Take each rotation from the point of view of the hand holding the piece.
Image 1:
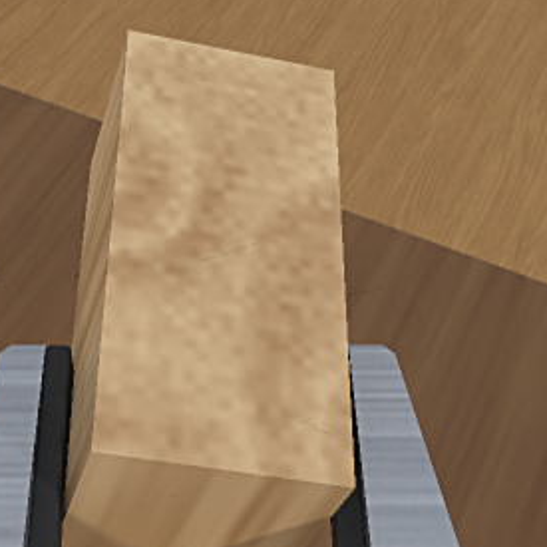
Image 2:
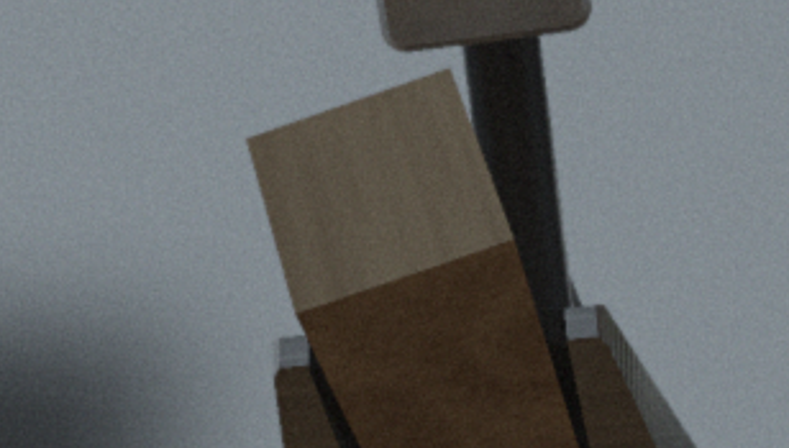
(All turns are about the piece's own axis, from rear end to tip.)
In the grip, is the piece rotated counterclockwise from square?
no
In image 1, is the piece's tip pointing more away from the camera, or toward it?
away
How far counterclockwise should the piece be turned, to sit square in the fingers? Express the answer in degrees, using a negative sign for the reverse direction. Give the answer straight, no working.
14
